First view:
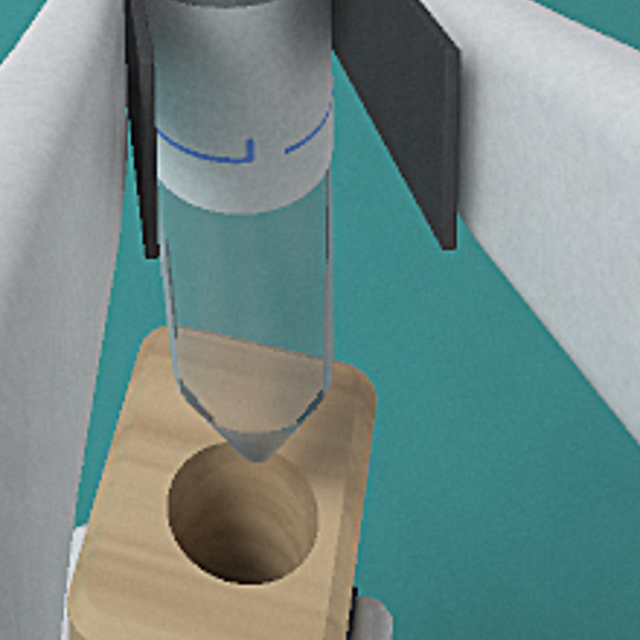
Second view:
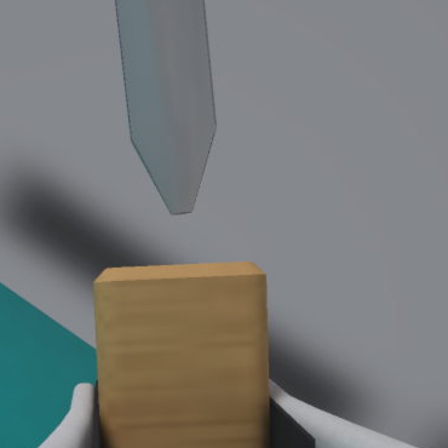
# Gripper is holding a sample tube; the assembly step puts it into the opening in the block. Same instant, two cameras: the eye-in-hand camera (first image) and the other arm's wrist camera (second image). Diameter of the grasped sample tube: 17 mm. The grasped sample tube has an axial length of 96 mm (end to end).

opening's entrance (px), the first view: (242,510)
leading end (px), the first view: (256,445)
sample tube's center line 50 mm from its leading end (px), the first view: (238,128)
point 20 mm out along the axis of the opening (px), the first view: (249,406)
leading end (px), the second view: (181,213)
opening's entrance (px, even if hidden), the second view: (180,268)
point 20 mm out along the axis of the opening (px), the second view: (176,165)
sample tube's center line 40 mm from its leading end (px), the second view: (159,3)
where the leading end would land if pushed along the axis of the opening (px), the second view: (183,268)
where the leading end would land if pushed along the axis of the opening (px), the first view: (252,500)

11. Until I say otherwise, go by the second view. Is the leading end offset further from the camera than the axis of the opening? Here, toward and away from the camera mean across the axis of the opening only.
yes

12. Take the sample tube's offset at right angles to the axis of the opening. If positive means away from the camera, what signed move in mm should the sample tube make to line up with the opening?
-2 mm

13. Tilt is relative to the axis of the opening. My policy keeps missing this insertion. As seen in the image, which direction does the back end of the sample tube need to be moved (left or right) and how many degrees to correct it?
Right, 4 degrees

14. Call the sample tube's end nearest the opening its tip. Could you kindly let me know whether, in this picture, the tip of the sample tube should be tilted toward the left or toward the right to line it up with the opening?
The tip should be tilted toward the left.

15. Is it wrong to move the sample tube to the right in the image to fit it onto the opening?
Yes

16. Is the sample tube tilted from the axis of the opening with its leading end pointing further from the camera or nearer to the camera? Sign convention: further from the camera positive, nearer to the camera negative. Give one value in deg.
2

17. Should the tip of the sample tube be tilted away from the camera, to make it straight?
No

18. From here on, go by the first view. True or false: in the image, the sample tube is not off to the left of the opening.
True
